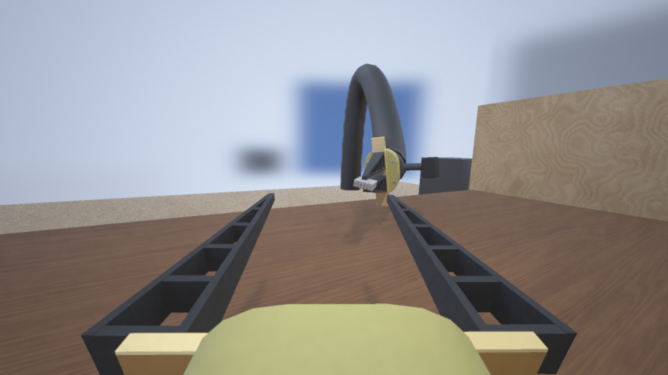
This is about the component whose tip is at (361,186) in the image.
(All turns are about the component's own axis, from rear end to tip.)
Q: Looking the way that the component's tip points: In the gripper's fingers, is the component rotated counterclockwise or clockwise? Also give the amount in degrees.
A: Counterclockwise, 17 degrees
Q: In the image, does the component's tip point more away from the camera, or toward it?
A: Toward
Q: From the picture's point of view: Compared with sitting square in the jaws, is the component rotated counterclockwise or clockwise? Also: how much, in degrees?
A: Clockwise, 17 degrees
